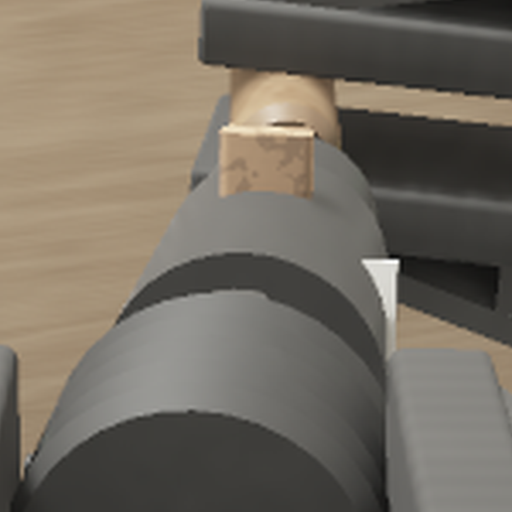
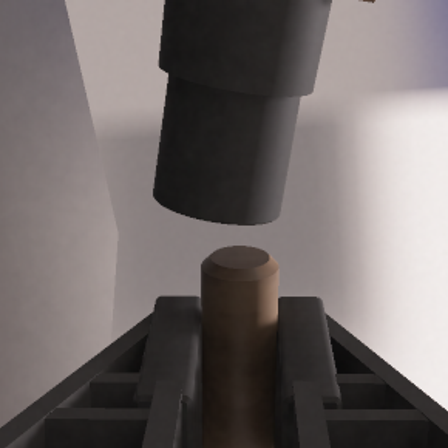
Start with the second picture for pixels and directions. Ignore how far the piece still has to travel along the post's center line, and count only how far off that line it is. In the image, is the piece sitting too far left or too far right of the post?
Left
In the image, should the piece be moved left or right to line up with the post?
Right
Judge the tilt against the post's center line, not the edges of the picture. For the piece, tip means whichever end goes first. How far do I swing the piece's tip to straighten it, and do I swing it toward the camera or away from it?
5°, away from the camera
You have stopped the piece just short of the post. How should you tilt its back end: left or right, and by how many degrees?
Left, 8°
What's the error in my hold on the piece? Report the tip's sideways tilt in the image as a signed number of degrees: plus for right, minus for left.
-8°
